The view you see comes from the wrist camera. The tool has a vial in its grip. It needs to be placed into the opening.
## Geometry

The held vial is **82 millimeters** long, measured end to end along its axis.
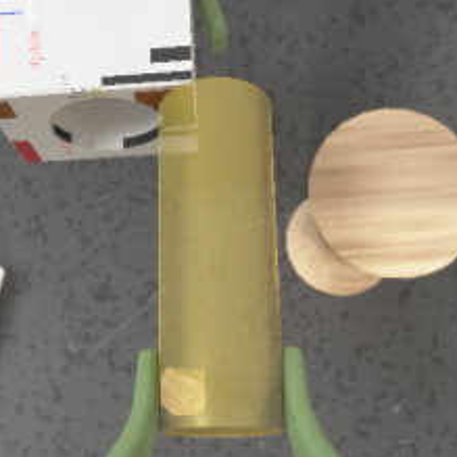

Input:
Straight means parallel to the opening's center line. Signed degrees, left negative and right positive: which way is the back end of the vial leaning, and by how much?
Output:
-2°
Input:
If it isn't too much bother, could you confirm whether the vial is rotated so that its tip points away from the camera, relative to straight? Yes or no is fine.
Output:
Yes
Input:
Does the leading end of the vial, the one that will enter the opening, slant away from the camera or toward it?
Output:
away
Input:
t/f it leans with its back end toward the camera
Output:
true
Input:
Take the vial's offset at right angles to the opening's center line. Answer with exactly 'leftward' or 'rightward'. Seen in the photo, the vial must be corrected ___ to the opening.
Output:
leftward
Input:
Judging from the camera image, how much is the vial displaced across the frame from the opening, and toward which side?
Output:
28.6 mm toward the right
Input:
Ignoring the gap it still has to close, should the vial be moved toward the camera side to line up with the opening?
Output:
No
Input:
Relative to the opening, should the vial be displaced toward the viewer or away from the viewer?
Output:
Away from the viewer
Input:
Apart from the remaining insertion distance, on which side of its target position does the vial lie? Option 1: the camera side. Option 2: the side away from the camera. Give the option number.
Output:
1
